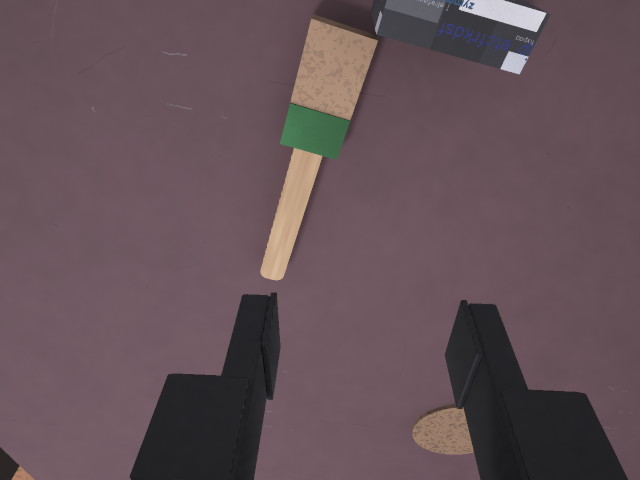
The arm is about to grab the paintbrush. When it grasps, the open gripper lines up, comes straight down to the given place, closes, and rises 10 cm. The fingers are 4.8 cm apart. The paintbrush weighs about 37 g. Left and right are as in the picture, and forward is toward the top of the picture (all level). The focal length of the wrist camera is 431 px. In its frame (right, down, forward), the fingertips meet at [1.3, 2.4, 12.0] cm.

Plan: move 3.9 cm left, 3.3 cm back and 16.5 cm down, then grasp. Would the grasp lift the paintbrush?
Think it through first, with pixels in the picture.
Open fingertips: [251, 155] and [327, 157]
Their height above the table: 0.6 cm
Way in: a finger hits the paintbrush at [329, 145].
Answer: No

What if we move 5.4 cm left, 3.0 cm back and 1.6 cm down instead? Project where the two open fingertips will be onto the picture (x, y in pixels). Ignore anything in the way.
[138, 338] and [273, 344]

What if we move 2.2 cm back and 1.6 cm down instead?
[288, 328] and [430, 334]

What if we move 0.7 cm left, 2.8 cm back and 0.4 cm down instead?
[263, 370] and [410, 376]
